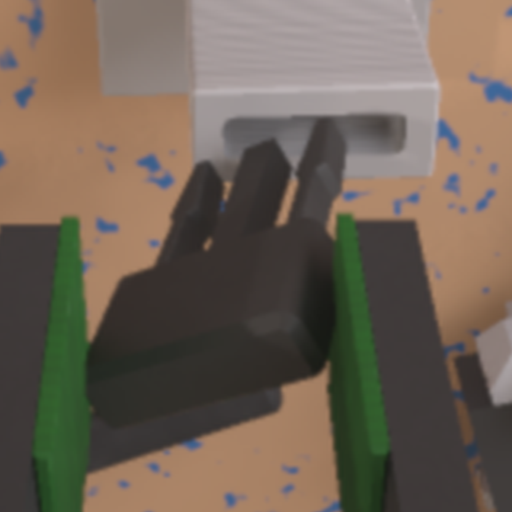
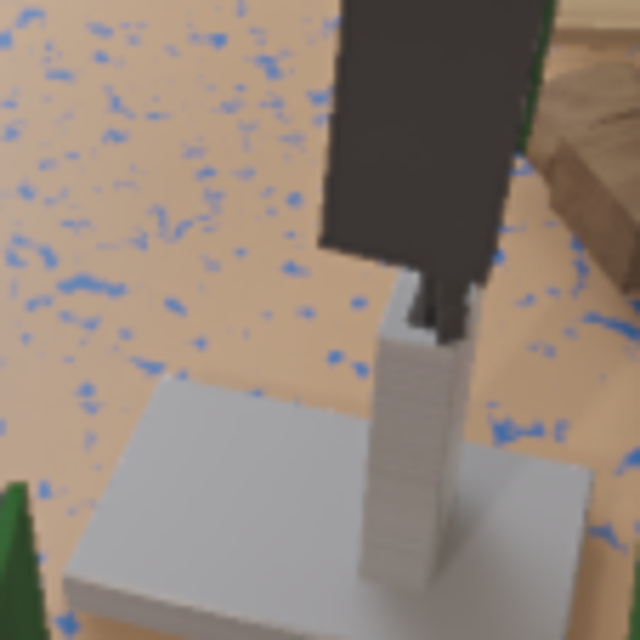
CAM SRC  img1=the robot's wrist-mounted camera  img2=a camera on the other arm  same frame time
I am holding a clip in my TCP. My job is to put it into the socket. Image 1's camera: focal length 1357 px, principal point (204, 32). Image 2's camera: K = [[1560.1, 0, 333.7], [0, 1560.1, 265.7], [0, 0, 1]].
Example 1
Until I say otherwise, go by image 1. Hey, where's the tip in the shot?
(270, 155)

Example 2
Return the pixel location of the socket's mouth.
(314, 136)

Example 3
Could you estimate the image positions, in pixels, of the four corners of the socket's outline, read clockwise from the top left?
(223, 117), (407, 112), (404, 154), (223, 159)

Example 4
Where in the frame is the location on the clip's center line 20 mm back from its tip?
(227, 280)

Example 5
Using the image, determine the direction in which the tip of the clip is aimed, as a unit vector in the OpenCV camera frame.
[0.23, -0.48, 0.85]

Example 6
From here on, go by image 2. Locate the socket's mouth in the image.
(435, 286)

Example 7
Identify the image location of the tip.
(435, 297)

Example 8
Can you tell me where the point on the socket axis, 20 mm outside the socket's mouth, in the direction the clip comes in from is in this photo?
(448, 174)

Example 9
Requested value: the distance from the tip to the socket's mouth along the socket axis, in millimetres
2.2

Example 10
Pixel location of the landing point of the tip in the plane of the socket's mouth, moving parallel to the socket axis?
(434, 308)

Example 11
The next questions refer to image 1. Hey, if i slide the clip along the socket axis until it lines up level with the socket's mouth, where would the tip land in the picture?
(268, 143)

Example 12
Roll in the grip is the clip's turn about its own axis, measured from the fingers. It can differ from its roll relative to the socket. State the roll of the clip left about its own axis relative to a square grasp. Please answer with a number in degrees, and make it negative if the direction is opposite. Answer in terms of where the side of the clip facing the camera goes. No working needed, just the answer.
29

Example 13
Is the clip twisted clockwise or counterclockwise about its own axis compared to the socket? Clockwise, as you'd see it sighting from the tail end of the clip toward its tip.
counterclockwise

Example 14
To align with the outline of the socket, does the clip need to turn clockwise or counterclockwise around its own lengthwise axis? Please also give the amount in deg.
29 degrees clockwise

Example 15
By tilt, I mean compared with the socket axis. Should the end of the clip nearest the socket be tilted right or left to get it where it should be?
left

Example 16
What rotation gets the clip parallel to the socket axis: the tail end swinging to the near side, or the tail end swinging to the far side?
far side

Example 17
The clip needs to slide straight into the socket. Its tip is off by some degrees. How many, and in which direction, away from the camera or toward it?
3 degrees, away from the camera.
